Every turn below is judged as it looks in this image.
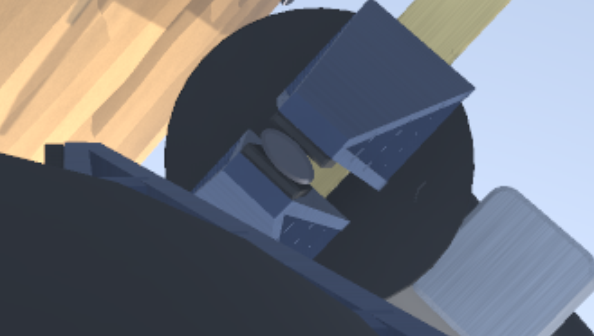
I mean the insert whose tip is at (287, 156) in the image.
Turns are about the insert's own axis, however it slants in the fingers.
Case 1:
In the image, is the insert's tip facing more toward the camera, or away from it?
Toward

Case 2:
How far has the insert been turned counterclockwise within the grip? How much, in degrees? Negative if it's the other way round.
-4

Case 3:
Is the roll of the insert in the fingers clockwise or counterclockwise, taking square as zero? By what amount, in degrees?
Clockwise, 4°
